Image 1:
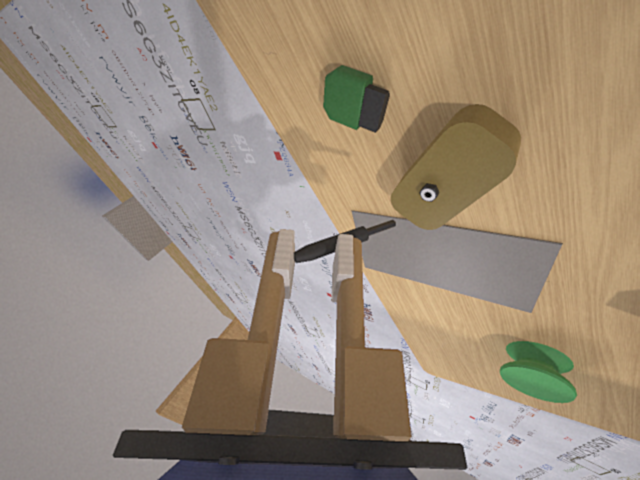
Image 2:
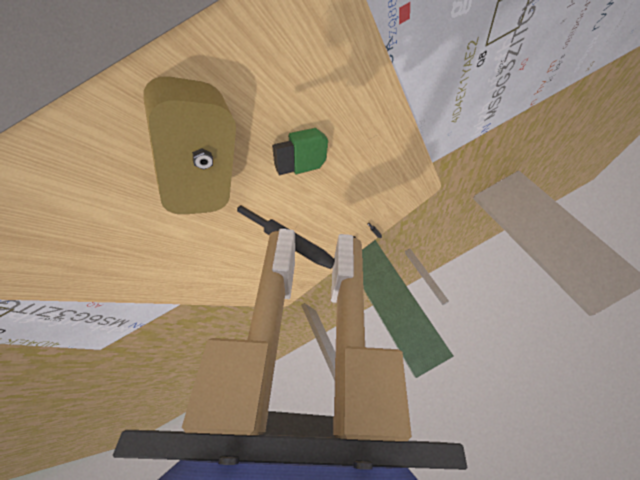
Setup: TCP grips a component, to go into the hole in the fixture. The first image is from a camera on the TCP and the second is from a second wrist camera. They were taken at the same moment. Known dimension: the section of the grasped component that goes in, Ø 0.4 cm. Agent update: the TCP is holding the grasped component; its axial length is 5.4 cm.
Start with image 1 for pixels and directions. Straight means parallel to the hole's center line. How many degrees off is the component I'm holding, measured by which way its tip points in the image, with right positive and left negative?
32°
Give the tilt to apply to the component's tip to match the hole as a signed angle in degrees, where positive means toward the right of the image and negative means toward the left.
-32°
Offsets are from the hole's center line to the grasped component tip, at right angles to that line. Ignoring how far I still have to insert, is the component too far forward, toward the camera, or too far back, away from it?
It's too far forward.
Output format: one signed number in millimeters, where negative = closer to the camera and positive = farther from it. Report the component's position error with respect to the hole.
-3
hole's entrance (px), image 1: [428, 194]
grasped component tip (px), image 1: [394, 222]
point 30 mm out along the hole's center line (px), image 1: [410, 228]
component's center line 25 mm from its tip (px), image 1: [351, 237]
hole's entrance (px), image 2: [203, 162]
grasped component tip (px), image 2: [238, 208]
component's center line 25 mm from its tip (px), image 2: [280, 233]
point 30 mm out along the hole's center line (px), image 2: [217, 201]
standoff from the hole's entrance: 35 mm
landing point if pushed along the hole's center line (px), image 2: [221, 163]
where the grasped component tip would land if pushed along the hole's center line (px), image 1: [416, 185]
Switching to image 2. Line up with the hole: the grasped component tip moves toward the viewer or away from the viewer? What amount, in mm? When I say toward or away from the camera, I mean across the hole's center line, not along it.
3 mm toward
